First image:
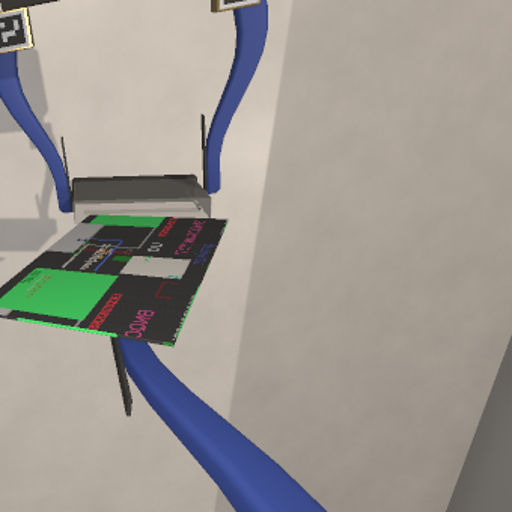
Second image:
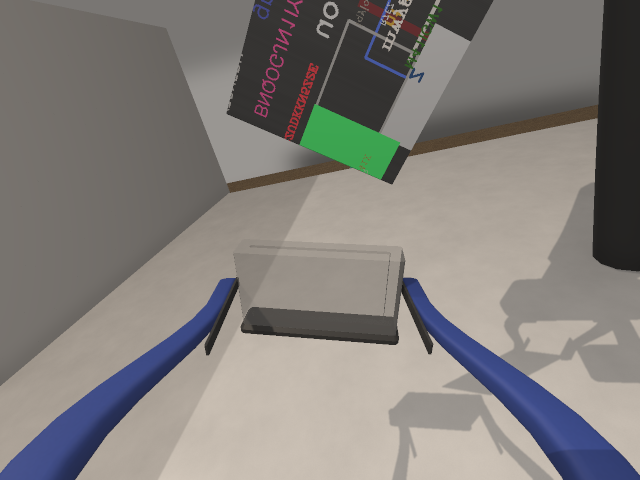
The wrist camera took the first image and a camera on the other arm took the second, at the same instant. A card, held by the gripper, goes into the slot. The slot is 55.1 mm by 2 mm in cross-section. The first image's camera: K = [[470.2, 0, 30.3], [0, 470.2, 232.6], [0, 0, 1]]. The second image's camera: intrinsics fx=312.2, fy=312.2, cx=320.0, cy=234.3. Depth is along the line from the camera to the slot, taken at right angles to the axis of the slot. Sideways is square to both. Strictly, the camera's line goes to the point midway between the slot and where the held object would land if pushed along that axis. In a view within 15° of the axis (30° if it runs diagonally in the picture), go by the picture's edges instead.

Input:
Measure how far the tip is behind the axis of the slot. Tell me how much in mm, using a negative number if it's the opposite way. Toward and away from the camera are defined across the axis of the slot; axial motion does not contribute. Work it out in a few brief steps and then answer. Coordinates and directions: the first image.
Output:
The first image: tip at [154, 217], slot at [141, 211]
The second image: tip at [312, 150], slot at [318, 249]
Let g be the gap along the axis, d the offset away from the first image's camera, and s the offset to the right in the first image
s ≈ 4.2 mm
In the first image it looks 4.1 mm out along the axis: 0.34 g + 0.94 d - 0.02 s = 4.1
In the second image it looks 30.0 mm out along the axis: 0.88 g + 0.46 d - 0.12 s = 30.0
Solving: g = 39.9 mm, d = -10.0 mm
Final answer: -10.0
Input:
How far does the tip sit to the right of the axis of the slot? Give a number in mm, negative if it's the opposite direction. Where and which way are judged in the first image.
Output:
4.2
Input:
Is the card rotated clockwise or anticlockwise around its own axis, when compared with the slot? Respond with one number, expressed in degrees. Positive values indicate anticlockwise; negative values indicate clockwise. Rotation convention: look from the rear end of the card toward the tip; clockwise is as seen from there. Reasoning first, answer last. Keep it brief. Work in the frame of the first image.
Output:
Across its tip, its midline runs from [93, 215] to [224, 220]
Matched to the slot, that would run from [93, 210] to [224, 225]
So it's rolled about 4° anticlockwise
Final answer: 4
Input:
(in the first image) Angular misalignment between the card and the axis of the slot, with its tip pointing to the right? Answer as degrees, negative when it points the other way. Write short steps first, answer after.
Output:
Tip at [154, 217]
50 mm back along its center line: [111, 268]
If it were straight, that would be at [179, 273]
The difference has a component of 61.4 px to the left
At about 3.39 px/mm, that's 61.4 / 3.39 = 18.1 mm
Its rear end leans asin(18.1 / 50) = 21° that way, so its tip points to the right
Final answer: 21
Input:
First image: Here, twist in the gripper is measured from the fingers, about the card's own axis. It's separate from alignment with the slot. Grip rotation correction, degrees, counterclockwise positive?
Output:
-8°
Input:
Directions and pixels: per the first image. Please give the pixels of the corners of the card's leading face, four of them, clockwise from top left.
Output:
[93, 214], [224, 218], [224, 221], [93, 216]
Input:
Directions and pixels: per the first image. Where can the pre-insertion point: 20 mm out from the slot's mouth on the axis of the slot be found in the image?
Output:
[146, 225]
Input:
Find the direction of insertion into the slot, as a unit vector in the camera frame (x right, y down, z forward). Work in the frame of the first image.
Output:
[0.10, -0.36, 0.93]
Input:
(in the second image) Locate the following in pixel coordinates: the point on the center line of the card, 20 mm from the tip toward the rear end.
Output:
[339, 82]
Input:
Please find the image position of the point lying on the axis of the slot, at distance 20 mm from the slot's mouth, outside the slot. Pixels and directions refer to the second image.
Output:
[318, 201]
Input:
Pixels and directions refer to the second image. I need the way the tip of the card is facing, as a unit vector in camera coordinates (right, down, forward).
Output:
[-0.38, 0.81, 0.44]
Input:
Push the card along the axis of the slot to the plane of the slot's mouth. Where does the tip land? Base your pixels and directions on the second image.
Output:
[314, 263]
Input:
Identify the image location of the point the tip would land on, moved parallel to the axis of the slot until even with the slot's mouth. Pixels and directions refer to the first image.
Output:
[142, 189]
